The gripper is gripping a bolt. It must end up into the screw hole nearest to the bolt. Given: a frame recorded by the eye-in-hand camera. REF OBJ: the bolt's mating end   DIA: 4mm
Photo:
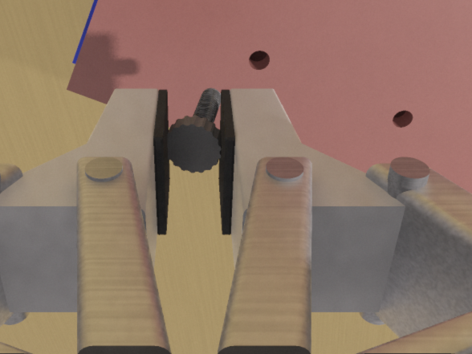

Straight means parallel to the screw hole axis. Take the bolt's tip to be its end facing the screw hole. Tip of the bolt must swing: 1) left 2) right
1
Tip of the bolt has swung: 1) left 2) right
2
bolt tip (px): (211, 96)
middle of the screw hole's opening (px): (259, 60)
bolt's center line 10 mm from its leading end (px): (201, 123)
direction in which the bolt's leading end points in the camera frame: [0.20, -0.52, 0.83]
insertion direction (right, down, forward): [0.00, -0.53, 0.85]
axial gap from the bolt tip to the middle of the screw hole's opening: 1.48 cm
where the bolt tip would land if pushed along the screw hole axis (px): (209, 63)
